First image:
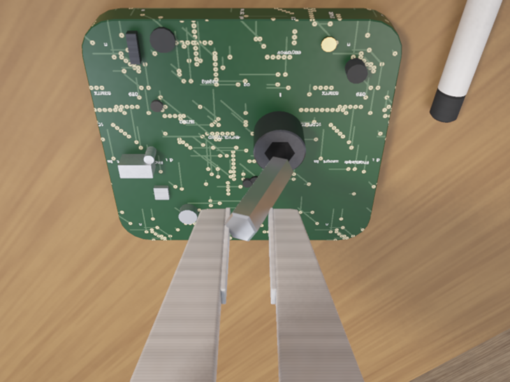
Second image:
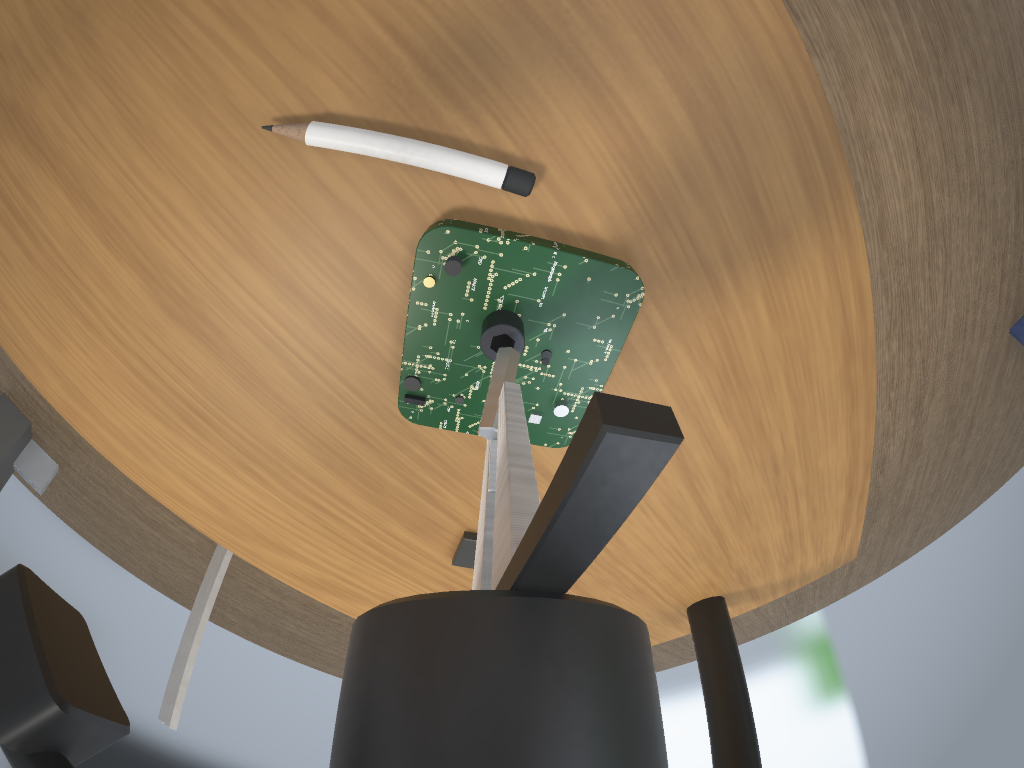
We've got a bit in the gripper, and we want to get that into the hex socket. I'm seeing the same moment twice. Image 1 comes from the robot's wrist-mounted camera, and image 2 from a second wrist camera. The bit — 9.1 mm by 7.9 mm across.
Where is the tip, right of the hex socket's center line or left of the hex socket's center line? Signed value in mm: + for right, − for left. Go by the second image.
2.2

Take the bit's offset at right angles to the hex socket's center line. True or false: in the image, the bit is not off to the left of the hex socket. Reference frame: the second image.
True

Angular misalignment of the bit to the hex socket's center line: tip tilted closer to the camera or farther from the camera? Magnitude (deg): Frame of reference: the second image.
Closer, 18.9°

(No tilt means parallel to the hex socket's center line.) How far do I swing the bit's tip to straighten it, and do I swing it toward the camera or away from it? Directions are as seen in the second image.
18.9°, away from the camera

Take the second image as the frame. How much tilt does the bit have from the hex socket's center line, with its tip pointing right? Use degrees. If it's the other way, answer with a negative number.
10.4

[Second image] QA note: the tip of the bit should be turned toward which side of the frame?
Left

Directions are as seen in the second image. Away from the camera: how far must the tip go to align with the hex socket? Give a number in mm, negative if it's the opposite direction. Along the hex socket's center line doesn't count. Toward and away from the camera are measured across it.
-0.5
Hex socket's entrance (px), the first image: (279, 153)
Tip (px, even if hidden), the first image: (280, 168)
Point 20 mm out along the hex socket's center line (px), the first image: (282, 193)
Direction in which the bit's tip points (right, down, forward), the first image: [0.35, -0.50, 0.79]
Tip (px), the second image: (508, 353)
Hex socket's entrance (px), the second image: (502, 344)
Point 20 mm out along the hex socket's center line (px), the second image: (502, 377)
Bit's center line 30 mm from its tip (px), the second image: (491, 427)
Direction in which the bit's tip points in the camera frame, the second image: [0.18, -0.83, 0.53]
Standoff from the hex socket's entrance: 5.0 mm
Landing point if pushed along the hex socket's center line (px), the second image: (508, 345)
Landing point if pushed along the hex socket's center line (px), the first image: (279, 159)
